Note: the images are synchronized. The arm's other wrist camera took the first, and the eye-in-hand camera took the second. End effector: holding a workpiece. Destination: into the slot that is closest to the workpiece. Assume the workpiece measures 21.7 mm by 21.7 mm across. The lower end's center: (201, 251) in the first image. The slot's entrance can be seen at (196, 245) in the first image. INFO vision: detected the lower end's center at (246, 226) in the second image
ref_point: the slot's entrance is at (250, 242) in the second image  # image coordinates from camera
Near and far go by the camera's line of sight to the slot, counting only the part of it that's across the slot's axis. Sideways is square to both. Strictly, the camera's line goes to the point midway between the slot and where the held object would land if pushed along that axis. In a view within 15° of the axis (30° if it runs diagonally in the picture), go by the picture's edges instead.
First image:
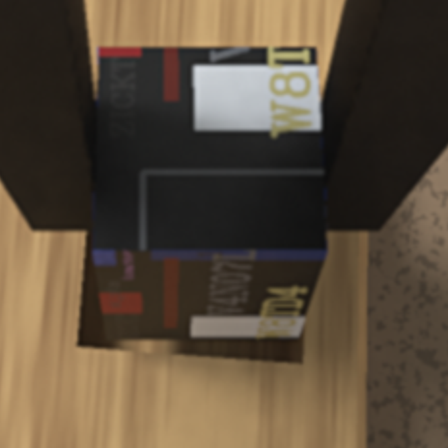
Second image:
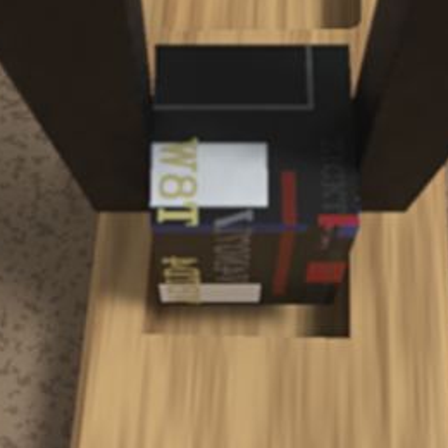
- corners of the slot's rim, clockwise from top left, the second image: (159, 156), (350, 157), (351, 338), (142, 334)
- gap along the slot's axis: 2.2 mm
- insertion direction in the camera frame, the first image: [-0.09, 0.29, 0.95]
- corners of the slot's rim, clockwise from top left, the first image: (93, 131), (308, 150), (303, 364), (76, 347)
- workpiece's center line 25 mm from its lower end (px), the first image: (207, 158)
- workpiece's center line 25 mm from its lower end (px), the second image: (252, 143)
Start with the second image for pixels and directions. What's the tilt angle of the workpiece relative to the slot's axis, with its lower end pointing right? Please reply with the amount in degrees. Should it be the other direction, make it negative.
-4
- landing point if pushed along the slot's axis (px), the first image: (198, 256)
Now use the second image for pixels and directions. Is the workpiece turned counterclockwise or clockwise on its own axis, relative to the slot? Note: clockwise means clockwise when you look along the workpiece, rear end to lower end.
counterclockwise
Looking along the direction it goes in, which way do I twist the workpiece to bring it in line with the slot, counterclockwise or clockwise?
Twist it 3° clockwise.
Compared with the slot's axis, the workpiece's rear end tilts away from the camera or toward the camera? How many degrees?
toward, 7 deg
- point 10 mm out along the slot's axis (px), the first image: (206, 221)
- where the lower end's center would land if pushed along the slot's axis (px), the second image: (247, 233)
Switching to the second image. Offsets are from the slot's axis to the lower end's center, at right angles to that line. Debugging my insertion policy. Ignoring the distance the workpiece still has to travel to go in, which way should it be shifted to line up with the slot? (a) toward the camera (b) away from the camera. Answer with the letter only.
a
